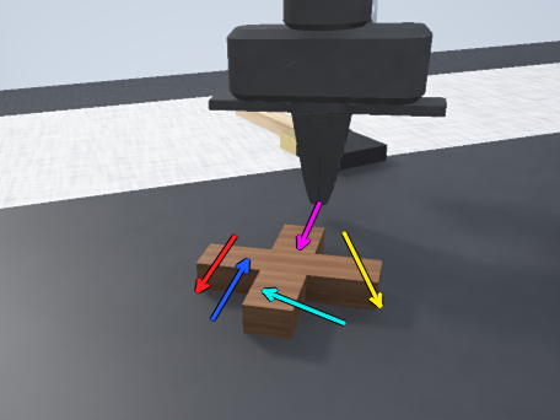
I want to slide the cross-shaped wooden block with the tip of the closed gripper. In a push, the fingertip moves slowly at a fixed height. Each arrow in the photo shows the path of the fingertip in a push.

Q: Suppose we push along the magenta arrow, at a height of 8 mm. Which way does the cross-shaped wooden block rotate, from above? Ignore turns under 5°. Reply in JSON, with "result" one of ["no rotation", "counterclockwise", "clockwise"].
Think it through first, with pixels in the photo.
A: The push goes from (319, 203) to (299, 247).
In the photo, it goes mostly down.
The center of mass is at (288, 275).
The push's line passes through the center of mass.
Pushing down, through the center of mass, slides it with almost no turn.
Answer: {"result": "no rotation"}
